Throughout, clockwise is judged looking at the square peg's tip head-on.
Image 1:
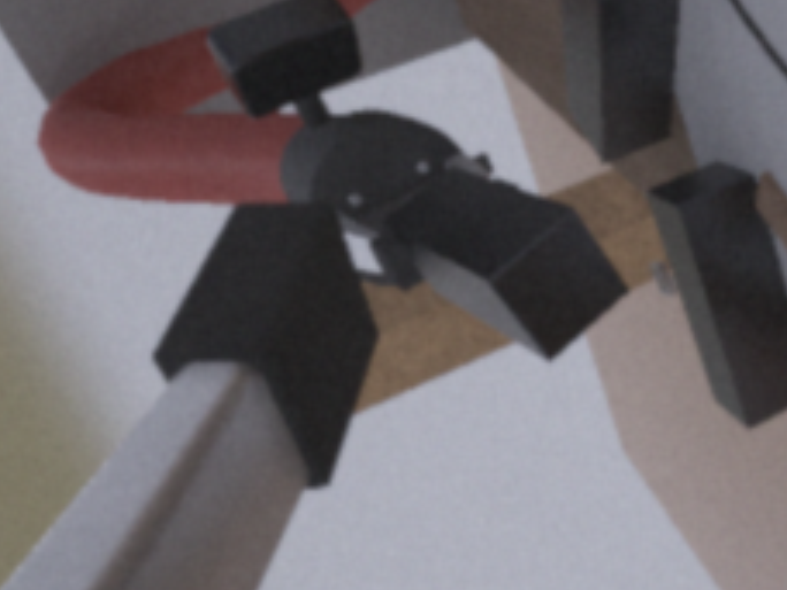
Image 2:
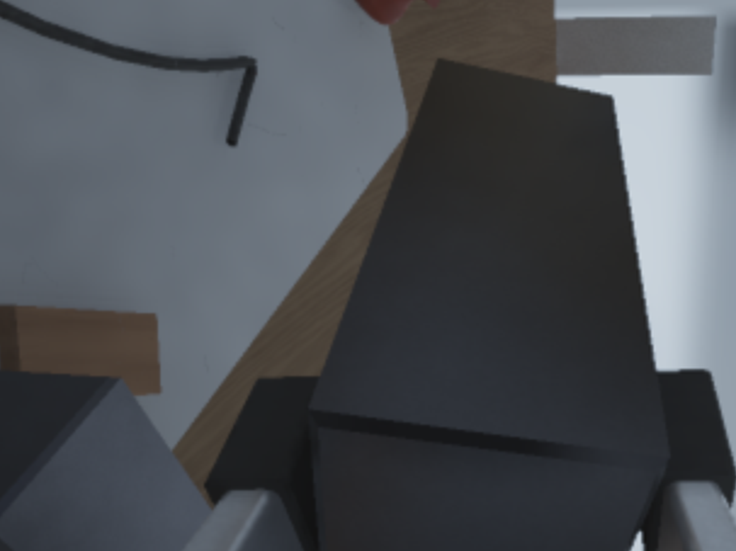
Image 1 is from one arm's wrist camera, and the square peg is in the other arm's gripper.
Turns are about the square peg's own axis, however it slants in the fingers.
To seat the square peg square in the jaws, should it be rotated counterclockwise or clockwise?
clockwise
